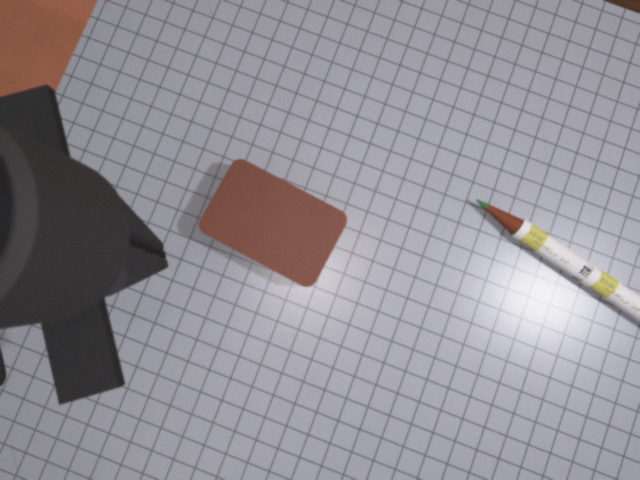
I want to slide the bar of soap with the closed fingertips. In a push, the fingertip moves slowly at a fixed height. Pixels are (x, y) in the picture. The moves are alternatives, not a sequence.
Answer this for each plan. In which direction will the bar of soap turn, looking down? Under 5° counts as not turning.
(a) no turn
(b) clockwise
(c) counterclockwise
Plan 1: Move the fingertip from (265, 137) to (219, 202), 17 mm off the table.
c
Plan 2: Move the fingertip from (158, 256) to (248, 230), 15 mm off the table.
b
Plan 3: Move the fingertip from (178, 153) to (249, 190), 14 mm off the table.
b
